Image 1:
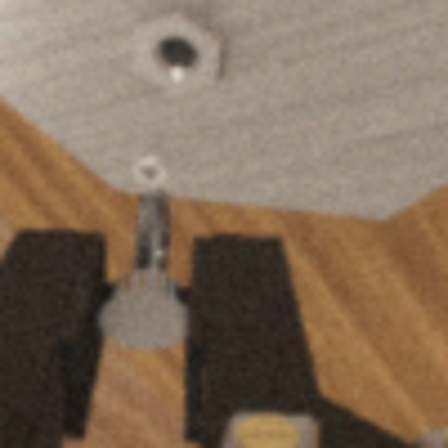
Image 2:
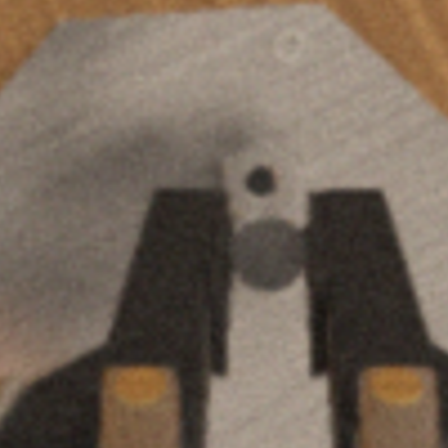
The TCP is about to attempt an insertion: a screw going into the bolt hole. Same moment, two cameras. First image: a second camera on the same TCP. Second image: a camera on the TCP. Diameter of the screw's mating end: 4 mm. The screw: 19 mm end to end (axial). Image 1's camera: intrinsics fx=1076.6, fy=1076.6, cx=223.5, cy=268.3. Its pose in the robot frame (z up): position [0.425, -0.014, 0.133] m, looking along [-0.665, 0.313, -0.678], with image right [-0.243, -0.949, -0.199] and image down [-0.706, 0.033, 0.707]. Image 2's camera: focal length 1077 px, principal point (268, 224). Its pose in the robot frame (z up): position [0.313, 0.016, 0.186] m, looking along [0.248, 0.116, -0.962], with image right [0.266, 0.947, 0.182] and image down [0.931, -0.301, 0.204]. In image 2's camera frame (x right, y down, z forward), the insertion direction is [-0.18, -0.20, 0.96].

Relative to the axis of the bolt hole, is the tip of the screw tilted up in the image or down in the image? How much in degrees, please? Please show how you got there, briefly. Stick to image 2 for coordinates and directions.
Tip at (268, 220)
10 mm back along its center line: (268, 237)
If it were straight, that would be at (283, 236)
The difference has a component of 0.9 px down in the image
At about 7.65 px/mm, that's 0.9 / 7.65 = 0.1 mm
Its rear end leans asin(0.1 / 10) = 1° that way, so its tip points up in the image
Answer: 1° up

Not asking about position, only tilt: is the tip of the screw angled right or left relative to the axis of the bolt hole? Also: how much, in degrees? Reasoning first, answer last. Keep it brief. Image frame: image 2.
Tip at (268, 220)
10 mm back along its center line: (268, 237)
If it were straight, that would be at (283, 236)
The difference has a component of 14.1 px left
At about 7.71 px/mm, that's 14.1 / 7.71 = 1.8 mm
Its rear end leans asin(1.8 / 10) = 10° that way, so its tip points right
Answer: 10° right

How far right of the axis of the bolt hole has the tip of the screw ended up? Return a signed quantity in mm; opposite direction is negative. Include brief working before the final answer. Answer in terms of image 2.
Tip at (268, 220), bolt hole at (261, 182)
Gap along the axis ≈ 28.4 mm
Pushed straight in, it lands at (236, 185)
Its miss has a component of 25.1 px left
Scale that way ≈ 6.09 px/mm
Offset = 25.1 / 6.09 = 4.1 mm
Answer: -4.1
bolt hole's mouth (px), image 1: (177, 56)
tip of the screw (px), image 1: (156, 200)
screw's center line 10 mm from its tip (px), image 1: (150, 261)
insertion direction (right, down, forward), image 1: [0.20, -0.71, 0.68]
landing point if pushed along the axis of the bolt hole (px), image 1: (207, 59)
